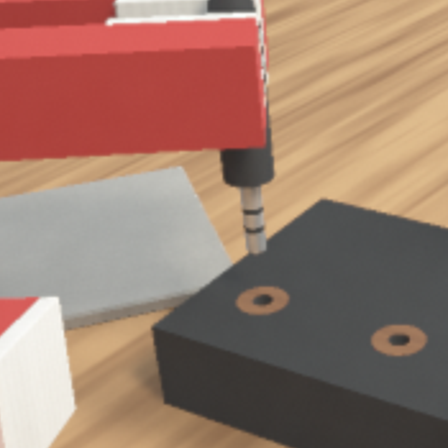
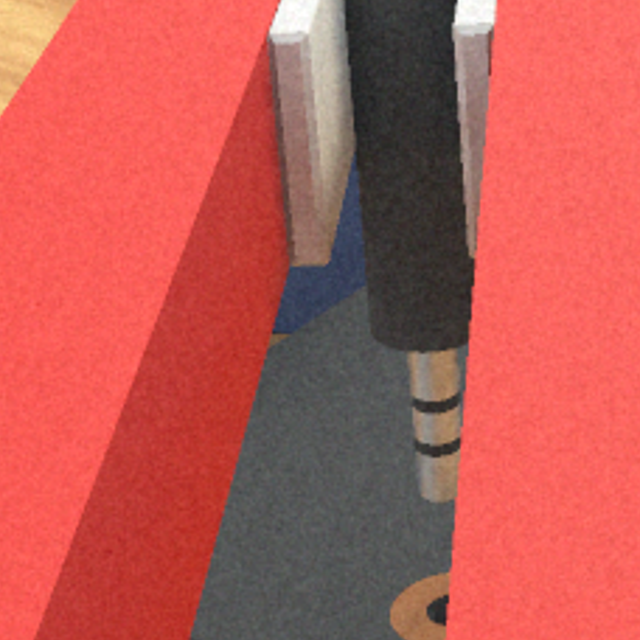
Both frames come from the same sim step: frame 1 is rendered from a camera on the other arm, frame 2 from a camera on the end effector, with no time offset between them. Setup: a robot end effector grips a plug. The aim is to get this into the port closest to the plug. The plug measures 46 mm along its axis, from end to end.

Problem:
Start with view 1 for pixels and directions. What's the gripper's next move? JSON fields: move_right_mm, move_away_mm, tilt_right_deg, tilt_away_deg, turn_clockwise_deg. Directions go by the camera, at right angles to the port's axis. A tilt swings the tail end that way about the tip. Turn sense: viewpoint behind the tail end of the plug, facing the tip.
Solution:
{"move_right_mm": 0.1, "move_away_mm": 0.0, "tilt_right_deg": 0, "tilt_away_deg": 0, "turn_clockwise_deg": 0}
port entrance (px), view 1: (262,300)
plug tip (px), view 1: (256,250)
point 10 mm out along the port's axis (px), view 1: (257,250)
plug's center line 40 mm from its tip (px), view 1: (232,22)
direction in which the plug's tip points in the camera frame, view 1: [0.02, 0.85, 0.52]
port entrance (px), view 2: (451,610)
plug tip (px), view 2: (442,493)
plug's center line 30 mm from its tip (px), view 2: (415,113)
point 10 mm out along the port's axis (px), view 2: (442,494)
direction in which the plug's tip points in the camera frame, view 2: [0.04, 0.95, 0.30]
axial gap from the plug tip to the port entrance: 10.1 mm
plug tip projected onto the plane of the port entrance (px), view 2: (451,611)
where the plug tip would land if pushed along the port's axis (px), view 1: (262,300)
